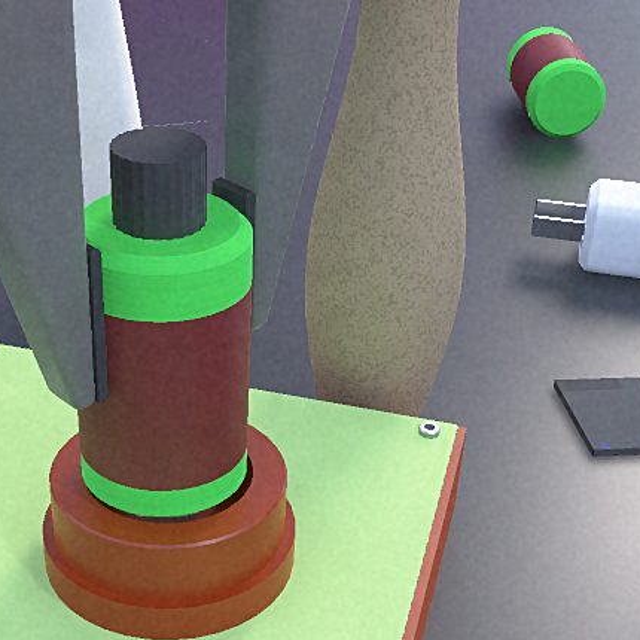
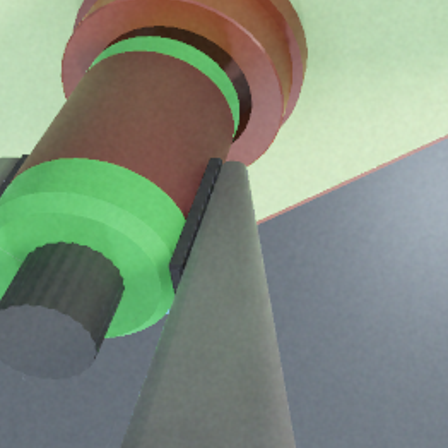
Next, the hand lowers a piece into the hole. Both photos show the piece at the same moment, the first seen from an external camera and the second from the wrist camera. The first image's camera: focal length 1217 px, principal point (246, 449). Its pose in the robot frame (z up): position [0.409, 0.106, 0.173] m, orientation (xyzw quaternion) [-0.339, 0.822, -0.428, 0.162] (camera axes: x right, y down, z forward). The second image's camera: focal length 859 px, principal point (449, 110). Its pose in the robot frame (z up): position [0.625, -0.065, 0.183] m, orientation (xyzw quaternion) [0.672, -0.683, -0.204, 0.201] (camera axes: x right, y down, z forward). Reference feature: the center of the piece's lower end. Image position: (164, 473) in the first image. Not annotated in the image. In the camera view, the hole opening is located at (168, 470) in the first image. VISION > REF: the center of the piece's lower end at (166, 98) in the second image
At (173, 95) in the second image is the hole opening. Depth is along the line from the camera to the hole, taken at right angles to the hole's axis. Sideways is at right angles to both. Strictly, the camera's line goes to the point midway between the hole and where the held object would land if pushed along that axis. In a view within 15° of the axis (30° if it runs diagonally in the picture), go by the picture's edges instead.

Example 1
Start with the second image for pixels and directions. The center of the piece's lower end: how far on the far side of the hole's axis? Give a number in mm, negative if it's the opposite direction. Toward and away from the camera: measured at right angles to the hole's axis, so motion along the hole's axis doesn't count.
1.2
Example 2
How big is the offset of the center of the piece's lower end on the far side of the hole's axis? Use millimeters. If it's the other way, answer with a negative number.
1.2
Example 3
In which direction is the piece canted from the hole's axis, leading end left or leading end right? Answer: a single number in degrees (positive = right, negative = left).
0
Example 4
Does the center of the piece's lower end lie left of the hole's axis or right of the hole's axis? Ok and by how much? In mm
1.0 mm left
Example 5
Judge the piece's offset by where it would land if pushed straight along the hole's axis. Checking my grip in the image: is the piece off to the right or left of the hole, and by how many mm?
Left, 1.0 mm
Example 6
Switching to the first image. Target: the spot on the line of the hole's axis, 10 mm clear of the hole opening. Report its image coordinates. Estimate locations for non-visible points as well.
(168, 423)
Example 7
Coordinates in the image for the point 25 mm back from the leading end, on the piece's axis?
(162, 352)
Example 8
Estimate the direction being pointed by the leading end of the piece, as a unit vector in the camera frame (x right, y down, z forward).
[-0.02, 0.81, 0.58]
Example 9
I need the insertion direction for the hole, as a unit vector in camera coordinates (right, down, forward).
[-0.02, 0.81, 0.58]
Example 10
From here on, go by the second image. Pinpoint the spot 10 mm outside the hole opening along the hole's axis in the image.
(158, 125)
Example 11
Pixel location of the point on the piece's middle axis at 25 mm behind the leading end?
(125, 178)
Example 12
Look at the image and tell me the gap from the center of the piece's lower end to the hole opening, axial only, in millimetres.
0.2
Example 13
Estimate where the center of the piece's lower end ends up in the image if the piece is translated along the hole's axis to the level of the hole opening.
(166, 97)
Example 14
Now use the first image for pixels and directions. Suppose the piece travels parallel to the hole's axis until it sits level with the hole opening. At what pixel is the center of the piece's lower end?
(164, 474)
